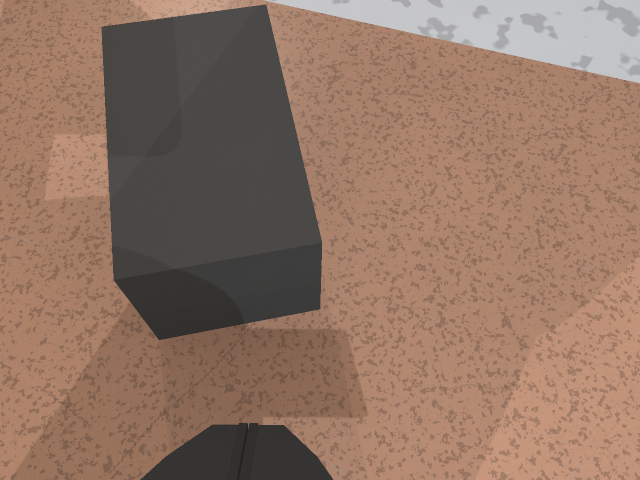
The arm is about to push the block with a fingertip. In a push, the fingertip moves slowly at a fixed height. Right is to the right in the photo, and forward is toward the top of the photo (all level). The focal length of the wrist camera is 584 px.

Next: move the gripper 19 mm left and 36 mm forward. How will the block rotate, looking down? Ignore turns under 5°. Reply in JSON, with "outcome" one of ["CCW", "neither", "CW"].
{"outcome": "CW"}
